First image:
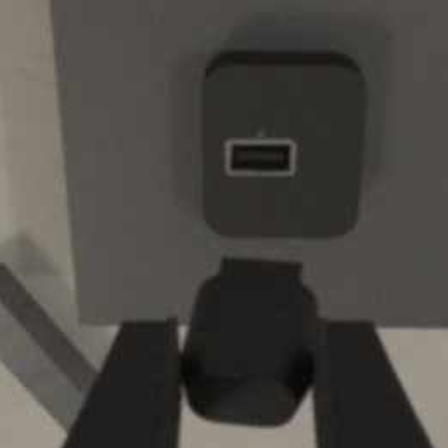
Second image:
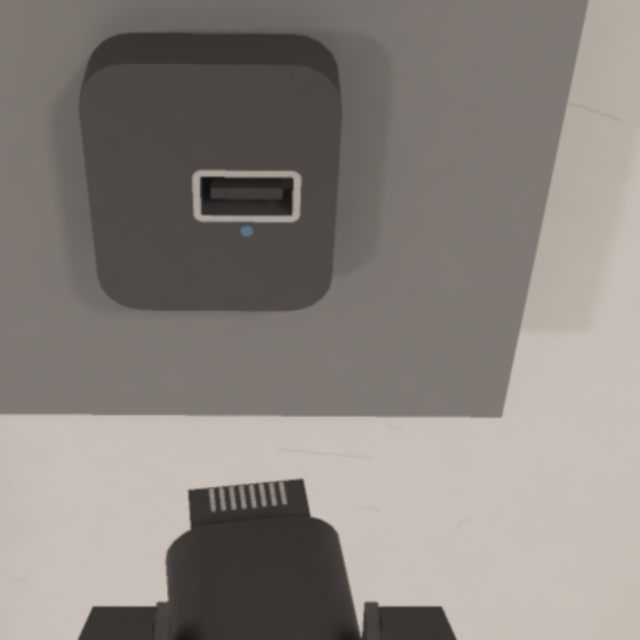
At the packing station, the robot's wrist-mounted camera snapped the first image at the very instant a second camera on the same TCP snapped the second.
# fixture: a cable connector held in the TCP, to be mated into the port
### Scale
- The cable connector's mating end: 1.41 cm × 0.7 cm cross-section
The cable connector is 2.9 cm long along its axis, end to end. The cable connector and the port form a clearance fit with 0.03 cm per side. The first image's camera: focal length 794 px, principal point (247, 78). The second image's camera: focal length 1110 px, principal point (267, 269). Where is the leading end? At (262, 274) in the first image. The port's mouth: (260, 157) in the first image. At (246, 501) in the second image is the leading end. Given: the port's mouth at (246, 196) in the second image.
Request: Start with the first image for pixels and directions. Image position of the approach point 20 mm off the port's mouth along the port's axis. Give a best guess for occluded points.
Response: (262, 201)
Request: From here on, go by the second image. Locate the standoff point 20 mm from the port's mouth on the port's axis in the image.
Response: (244, 277)
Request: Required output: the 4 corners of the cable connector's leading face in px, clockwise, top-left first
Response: (187, 488), (303, 476), (302, 514), (190, 526)
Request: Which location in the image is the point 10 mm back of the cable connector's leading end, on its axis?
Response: (255, 568)
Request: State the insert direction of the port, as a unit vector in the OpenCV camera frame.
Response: [0.00, -0.63, 0.77]
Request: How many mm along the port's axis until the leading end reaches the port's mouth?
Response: 55.1 mm
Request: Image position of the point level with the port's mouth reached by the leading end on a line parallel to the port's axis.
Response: (251, 230)
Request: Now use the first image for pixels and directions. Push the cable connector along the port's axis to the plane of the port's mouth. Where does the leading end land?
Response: (258, 133)
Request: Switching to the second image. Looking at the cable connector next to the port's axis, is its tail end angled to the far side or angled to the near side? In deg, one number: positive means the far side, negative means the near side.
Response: -2
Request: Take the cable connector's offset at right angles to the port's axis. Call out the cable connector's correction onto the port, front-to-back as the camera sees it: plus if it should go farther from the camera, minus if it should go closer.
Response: -6.7 mm
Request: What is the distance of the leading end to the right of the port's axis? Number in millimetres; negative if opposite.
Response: 0.8
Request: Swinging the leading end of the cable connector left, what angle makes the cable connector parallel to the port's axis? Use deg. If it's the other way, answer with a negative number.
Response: -7
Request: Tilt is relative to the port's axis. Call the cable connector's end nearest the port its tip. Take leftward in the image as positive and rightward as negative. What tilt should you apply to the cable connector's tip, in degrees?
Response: -7°
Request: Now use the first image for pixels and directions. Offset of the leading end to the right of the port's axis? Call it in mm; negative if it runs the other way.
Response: -0.4
